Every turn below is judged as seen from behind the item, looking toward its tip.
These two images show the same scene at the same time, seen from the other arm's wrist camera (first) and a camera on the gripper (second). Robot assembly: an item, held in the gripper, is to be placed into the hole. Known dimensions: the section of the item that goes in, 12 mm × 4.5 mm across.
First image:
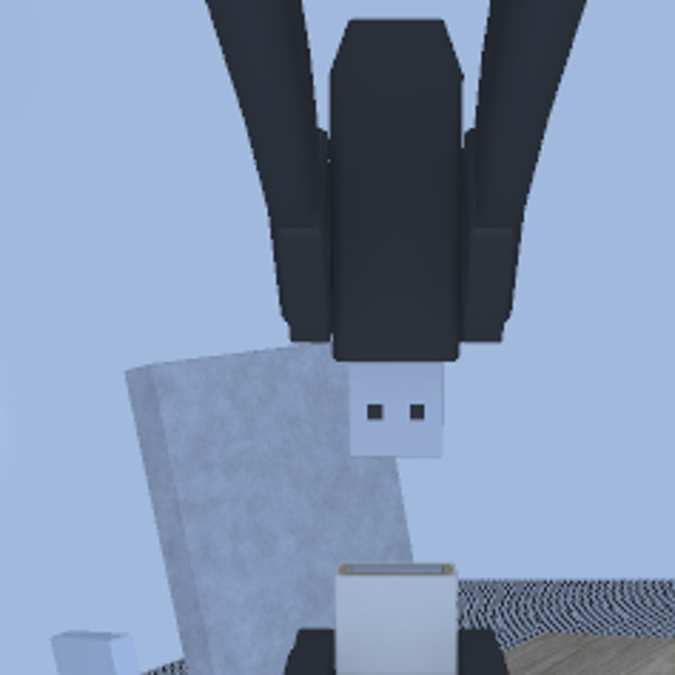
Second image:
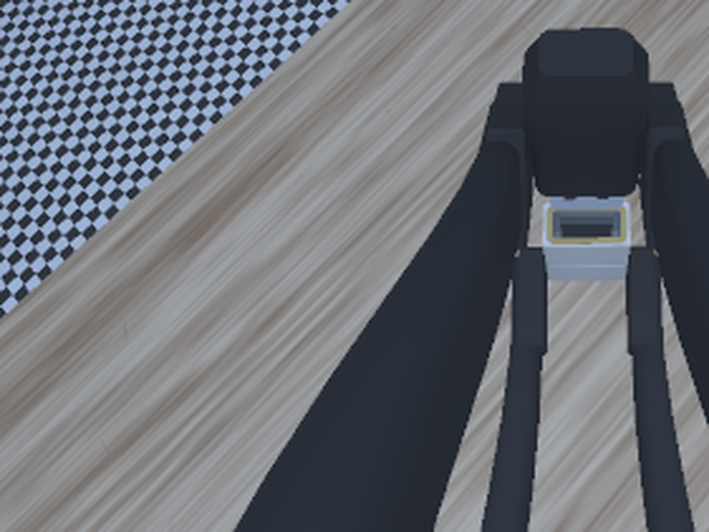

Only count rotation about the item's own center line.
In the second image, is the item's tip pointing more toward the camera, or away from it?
away
